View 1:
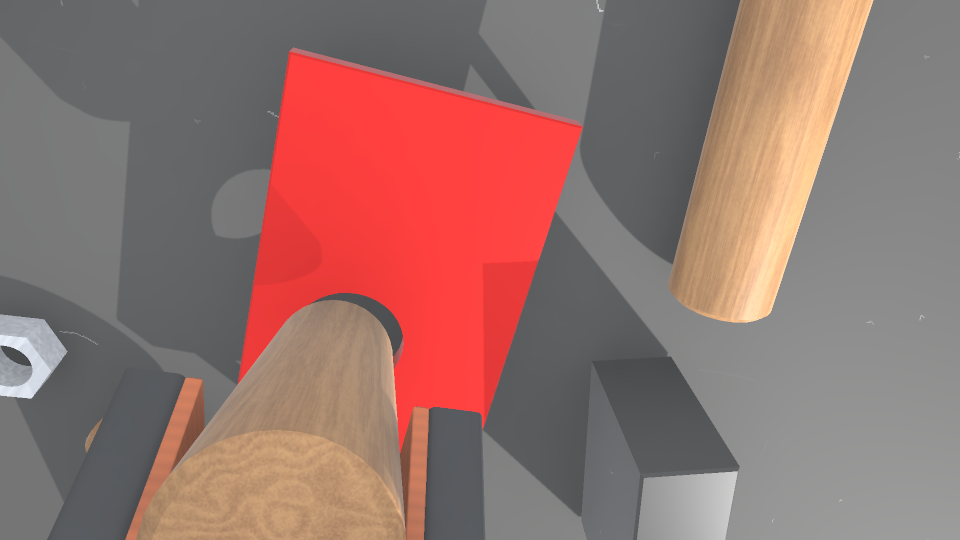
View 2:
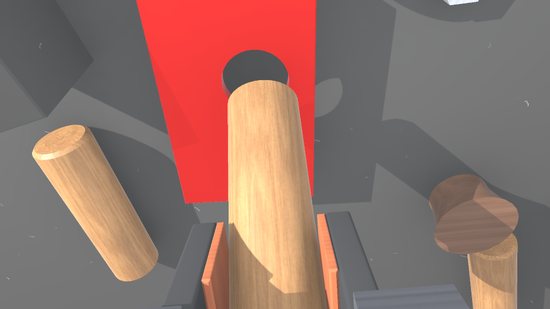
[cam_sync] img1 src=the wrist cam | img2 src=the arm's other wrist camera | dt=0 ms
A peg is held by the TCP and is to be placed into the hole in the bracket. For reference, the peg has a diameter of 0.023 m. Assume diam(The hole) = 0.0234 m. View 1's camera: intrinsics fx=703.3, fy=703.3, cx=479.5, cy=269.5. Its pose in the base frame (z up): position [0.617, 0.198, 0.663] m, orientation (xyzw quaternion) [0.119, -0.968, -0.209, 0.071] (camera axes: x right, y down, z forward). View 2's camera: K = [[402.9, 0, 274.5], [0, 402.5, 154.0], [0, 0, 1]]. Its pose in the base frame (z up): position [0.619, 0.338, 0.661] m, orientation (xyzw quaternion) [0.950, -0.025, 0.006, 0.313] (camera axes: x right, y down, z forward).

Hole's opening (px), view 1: (347, 342)
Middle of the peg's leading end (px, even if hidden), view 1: (333, 356)
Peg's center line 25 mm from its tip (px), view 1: (323, 392)
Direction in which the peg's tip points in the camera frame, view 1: [-0.14, -0.10, 0.98]
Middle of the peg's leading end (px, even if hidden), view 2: (262, 101)
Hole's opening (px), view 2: (255, 81)
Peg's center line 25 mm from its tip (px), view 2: (267, 165)
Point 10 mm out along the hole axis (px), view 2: (255, 95)
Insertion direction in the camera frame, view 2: [-0.03, -0.59, 0.80]
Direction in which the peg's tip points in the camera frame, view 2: [-0.07, -0.82, 0.57]
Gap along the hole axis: 10.2 mm
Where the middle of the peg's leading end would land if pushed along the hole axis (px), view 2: (262, 87)
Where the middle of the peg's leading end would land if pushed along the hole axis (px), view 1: (338, 330)
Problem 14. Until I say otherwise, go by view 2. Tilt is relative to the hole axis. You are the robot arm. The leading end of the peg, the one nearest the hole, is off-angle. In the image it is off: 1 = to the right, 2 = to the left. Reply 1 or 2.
2
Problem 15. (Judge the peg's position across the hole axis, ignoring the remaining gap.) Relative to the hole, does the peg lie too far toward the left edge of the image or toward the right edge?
It lies too far toward the right edge.
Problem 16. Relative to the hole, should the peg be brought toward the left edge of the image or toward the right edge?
It should be brought toward the left edge.
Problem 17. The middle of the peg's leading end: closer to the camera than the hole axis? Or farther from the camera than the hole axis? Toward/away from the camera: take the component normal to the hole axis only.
Farther
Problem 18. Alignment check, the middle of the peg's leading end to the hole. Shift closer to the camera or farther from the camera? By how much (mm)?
2.1 mm closer
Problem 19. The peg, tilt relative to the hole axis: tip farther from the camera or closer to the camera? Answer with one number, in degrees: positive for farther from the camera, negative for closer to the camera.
-19
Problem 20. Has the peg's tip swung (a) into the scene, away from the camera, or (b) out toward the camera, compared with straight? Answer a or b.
b
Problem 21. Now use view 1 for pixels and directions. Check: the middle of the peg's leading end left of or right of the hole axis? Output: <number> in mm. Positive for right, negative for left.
-2.3
